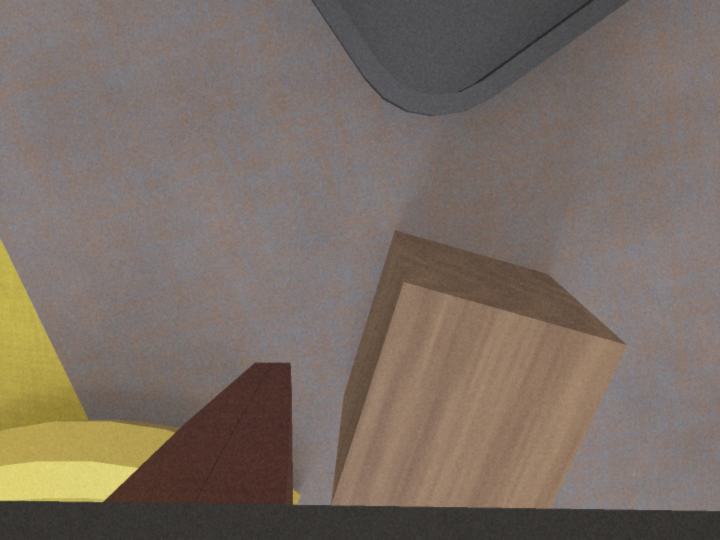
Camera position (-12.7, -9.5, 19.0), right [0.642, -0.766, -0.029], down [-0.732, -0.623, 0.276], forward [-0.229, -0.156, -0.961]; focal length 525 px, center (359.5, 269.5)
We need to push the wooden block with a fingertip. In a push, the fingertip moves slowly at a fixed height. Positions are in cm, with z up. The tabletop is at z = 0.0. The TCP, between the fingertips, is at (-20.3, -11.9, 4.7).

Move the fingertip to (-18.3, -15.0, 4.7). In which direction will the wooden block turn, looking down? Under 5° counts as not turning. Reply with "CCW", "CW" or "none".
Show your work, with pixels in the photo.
The push goes from (274, 372) to (396, 387).
In the photo, it goes mostly right.
The center of mass is at (453, 375). Projected to the push's height, it's at (460, 398).
The push's line passes through the center of mass.
Pushing right, through the center of mass, slides it with almost no turn.
Answer: none

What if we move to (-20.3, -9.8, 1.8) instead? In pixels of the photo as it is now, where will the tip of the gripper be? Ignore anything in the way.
(241, 299)
